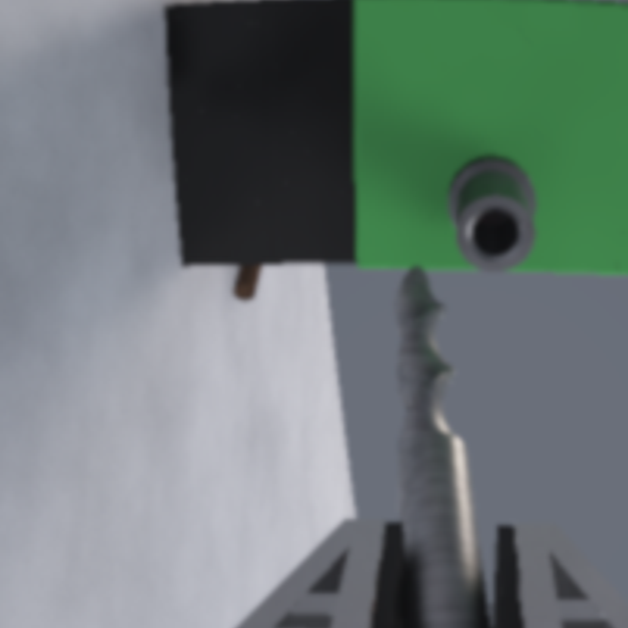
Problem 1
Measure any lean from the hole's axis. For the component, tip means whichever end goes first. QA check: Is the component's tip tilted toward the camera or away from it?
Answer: The tip is tilted 5° toward the camera.
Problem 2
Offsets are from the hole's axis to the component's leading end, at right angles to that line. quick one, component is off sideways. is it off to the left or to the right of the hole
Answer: to the left
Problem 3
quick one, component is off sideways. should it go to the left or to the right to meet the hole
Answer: to the right
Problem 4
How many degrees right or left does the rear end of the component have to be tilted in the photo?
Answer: 5° left.
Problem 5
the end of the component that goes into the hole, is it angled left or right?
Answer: left
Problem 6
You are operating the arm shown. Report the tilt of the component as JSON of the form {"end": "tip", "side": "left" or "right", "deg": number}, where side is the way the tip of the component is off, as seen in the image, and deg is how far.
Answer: {"end": "tip", "side": "left", "deg": 5}
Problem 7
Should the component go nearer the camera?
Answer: Yes
